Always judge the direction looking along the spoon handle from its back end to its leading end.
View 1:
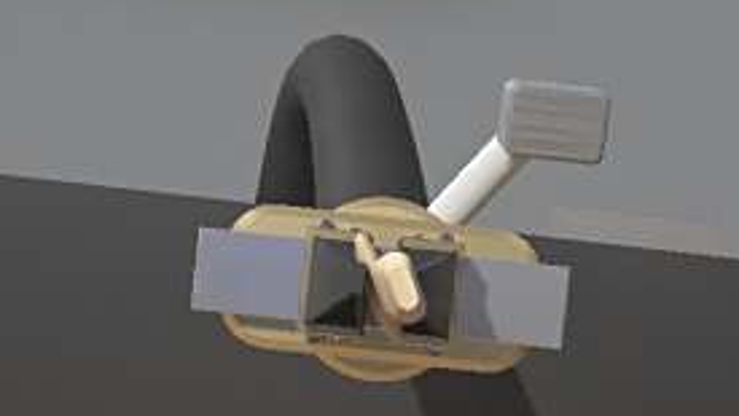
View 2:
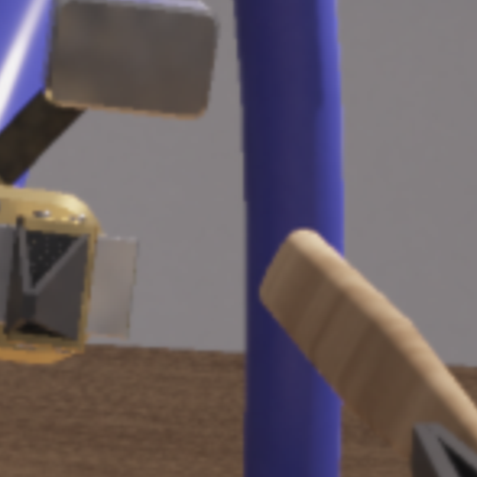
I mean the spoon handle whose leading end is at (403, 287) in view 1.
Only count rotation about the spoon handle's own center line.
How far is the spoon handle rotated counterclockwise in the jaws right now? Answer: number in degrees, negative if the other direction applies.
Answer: -25.9
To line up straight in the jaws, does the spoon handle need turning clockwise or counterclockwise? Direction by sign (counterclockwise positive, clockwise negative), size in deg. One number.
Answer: 25.9
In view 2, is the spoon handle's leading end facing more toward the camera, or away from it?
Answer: Away
